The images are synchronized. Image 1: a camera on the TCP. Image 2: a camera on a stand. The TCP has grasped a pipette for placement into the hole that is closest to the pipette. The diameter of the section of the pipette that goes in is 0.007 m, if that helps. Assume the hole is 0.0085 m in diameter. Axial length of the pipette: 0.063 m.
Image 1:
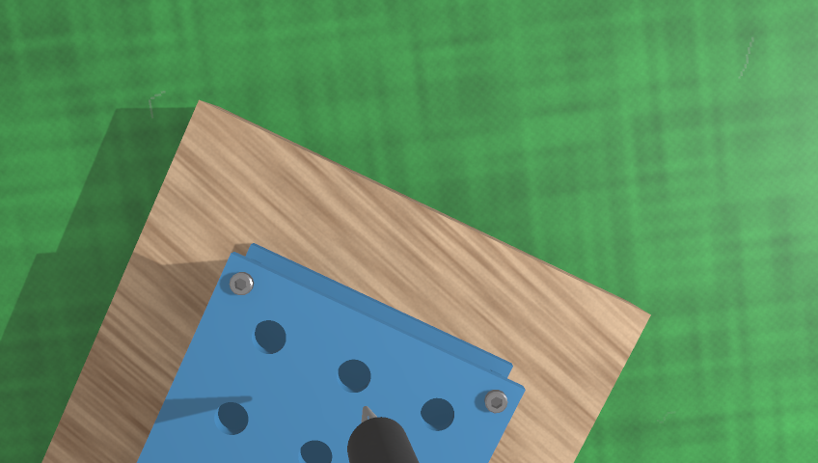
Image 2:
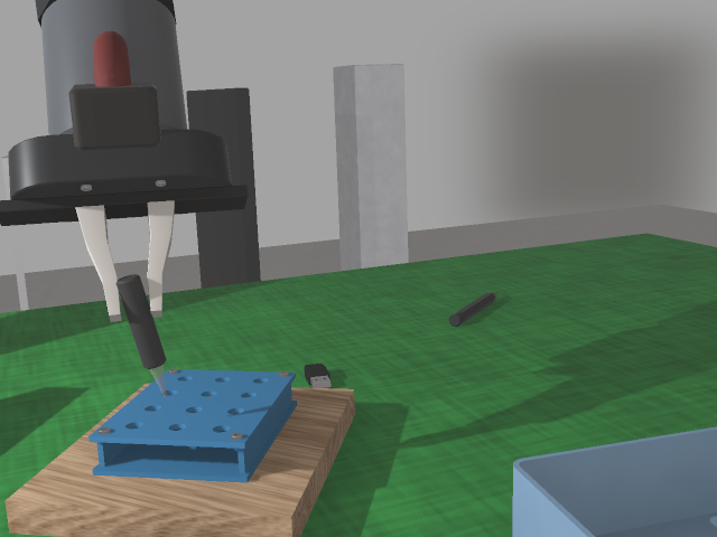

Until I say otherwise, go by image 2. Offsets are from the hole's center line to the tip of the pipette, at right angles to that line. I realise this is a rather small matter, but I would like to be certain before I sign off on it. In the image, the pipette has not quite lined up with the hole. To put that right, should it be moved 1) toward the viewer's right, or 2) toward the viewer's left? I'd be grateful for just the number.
1

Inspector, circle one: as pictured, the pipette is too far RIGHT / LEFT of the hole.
Left

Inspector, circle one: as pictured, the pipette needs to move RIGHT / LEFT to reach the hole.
Right

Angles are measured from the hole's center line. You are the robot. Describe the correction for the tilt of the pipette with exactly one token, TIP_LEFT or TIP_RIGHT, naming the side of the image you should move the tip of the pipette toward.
TIP_LEFT

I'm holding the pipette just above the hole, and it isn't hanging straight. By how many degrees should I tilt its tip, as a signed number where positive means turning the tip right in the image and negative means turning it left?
-11.6°

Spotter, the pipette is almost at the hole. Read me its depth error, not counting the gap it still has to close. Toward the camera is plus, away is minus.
-1.6 mm

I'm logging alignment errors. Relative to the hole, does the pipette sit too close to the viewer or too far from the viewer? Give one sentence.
It sits too far from the viewer.

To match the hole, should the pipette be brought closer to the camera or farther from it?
Closer
